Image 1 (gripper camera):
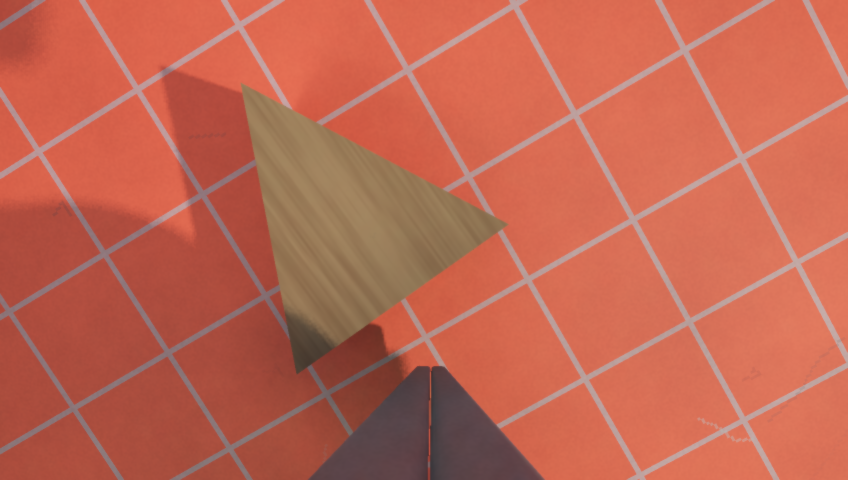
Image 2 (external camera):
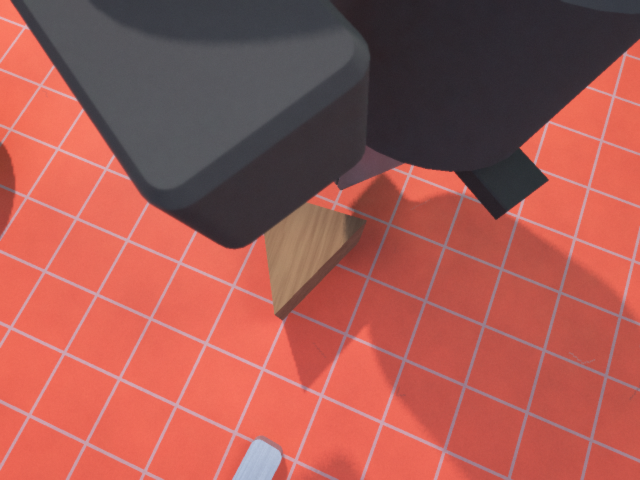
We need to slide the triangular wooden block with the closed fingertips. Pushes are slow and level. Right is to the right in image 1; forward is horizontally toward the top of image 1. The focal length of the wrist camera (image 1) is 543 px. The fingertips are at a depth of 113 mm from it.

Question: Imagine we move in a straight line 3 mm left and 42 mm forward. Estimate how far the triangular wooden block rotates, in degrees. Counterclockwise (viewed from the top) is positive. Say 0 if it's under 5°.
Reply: 25

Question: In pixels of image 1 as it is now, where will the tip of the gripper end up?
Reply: [416, 196]

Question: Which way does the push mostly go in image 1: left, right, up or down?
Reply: up

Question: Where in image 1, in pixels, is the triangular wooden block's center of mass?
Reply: [362, 222]

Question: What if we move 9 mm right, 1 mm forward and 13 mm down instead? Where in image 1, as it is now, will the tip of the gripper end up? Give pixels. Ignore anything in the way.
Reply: [468, 373]
